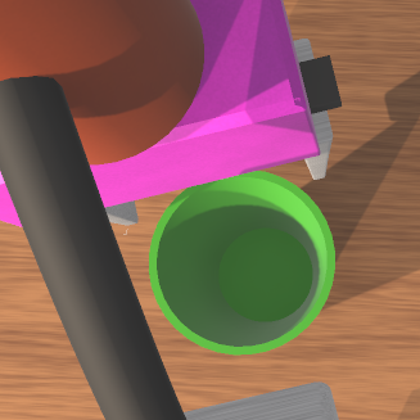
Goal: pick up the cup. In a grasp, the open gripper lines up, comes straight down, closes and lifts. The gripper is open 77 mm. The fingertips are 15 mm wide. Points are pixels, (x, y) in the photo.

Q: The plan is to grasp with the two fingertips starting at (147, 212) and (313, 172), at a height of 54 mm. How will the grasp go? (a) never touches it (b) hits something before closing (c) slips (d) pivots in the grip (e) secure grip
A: c
